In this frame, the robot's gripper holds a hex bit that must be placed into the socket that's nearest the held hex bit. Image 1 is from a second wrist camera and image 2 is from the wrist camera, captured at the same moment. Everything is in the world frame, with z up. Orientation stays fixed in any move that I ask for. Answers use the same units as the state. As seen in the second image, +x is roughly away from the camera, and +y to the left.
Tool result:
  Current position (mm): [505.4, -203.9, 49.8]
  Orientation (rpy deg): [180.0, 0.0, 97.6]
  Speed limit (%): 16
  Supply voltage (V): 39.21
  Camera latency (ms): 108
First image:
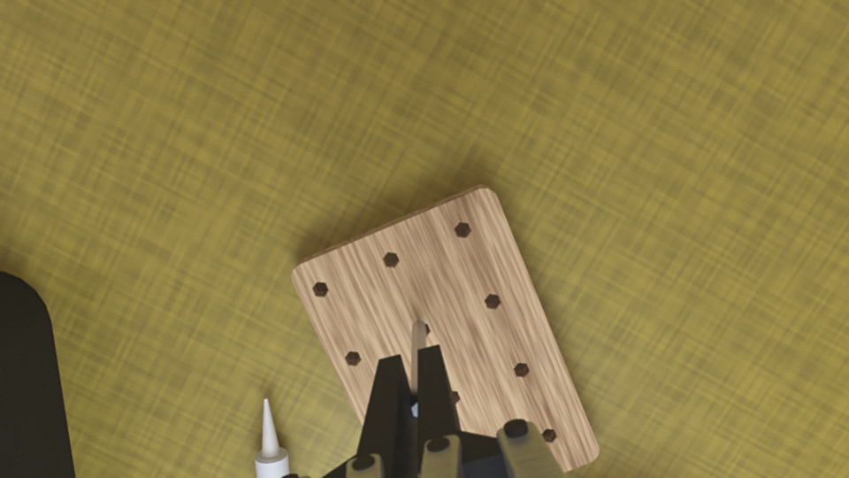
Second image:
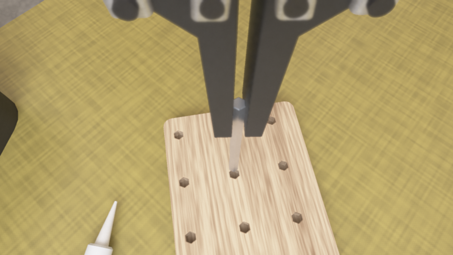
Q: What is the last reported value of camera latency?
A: 108 ms
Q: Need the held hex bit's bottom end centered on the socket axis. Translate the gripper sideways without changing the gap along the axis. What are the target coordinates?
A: [502.8, -204.8, 49.8]
